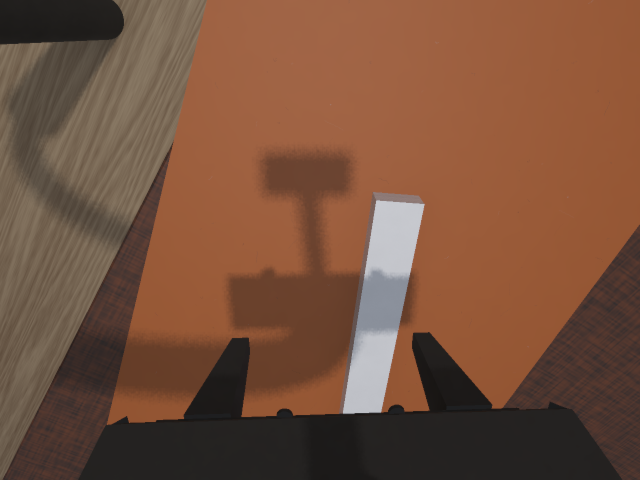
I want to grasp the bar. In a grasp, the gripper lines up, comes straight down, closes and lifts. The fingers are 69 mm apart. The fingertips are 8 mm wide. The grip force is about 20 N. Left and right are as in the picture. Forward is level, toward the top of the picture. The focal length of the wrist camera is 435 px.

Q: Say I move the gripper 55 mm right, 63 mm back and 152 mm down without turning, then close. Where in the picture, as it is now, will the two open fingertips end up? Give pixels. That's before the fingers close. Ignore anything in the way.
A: (345, 282) and (430, 279)

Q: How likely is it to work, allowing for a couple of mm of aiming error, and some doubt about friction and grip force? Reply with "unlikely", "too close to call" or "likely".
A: likely

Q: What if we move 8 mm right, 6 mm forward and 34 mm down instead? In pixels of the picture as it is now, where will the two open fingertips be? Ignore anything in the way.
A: (272, 289) and (413, 285)

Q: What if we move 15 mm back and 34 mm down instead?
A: (259, 324) and (394, 320)
